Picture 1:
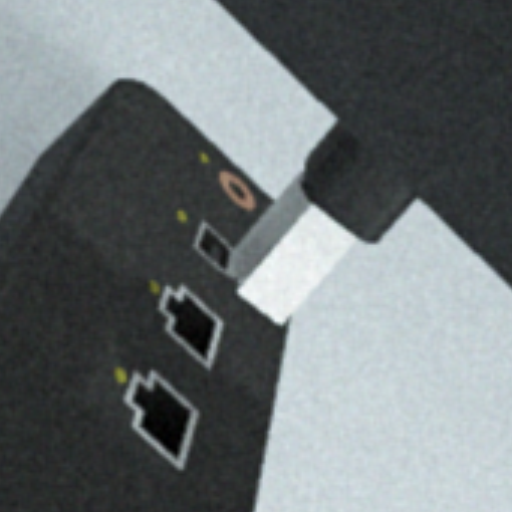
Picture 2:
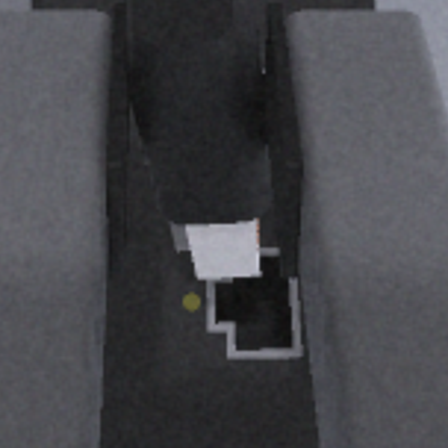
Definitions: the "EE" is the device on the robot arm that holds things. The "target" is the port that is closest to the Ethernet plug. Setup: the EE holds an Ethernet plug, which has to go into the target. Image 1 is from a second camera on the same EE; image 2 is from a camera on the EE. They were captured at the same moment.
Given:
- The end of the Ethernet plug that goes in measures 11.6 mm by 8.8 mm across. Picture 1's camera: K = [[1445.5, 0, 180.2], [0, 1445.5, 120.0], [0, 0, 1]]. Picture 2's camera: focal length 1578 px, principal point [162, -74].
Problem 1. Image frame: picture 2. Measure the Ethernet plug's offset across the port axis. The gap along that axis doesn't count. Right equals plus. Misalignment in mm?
-4.7 mm
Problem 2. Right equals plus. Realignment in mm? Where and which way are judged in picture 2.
4.7 mm
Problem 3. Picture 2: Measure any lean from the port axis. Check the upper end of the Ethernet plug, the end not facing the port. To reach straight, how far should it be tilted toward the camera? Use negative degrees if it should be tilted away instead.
2.5°
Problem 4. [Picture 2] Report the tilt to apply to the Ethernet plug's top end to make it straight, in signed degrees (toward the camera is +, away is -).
+2.5°
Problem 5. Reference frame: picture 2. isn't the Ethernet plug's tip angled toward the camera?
yes
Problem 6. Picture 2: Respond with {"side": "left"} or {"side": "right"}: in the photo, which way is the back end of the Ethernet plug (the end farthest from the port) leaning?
{"side": "left"}
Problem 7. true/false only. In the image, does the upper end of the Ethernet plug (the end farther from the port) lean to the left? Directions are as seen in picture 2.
true
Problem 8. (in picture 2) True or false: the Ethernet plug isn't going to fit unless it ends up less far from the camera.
False
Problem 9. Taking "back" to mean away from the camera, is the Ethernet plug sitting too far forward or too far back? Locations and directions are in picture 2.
too far forward
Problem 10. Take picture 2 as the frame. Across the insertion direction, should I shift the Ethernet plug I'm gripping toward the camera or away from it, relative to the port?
I should shift it away from the camera.
